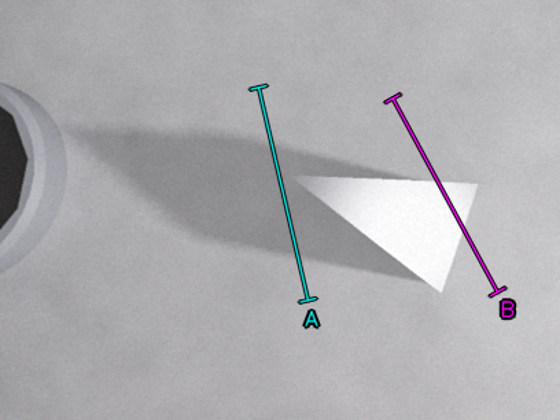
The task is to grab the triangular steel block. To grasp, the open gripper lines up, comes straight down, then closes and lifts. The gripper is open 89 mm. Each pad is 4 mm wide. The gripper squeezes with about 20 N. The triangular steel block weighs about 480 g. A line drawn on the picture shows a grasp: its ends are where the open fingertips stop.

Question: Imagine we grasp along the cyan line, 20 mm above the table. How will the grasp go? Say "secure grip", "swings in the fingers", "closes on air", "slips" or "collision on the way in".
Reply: closes on air
